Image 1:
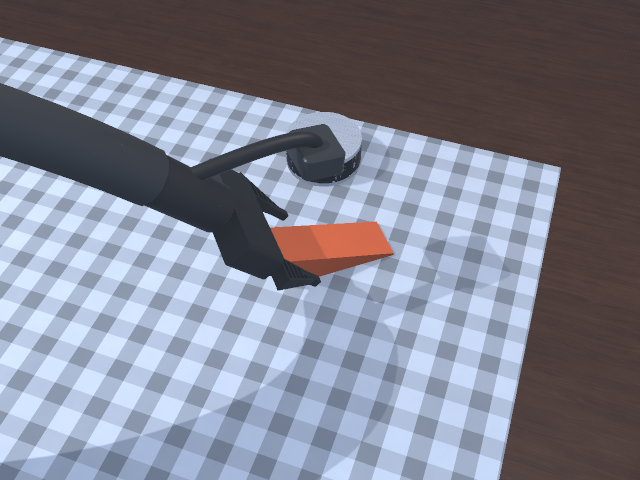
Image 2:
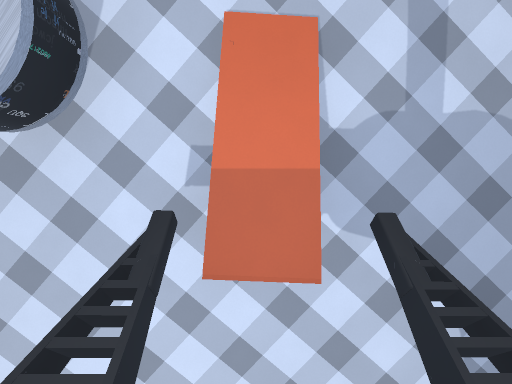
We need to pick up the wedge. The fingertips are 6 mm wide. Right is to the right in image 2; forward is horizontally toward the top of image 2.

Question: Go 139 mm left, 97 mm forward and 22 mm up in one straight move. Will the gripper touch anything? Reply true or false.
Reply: false
